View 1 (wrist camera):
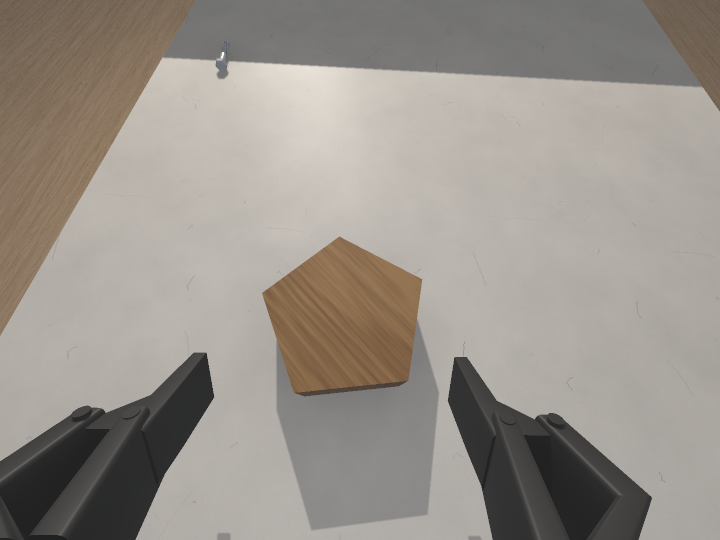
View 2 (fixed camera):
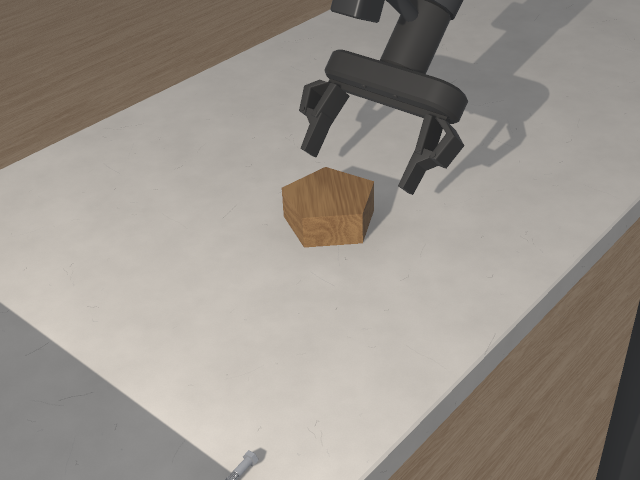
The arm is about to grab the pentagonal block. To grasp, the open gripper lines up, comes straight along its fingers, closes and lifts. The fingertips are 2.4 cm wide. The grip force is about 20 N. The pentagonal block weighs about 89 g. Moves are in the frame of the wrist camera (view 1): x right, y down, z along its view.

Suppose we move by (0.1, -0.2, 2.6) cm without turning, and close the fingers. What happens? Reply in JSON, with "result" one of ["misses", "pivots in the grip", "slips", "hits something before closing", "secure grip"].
{"result": "secure grip"}

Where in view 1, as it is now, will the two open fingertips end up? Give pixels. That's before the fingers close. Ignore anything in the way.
(238, 353) and (438, 357)

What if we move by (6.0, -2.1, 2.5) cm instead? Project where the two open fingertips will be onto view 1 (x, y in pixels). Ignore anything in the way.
(350, 318) and (550, 321)

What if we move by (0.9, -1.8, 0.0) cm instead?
(232, 333) and (472, 338)

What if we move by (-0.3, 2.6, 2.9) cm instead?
(231, 406) and (427, 409)
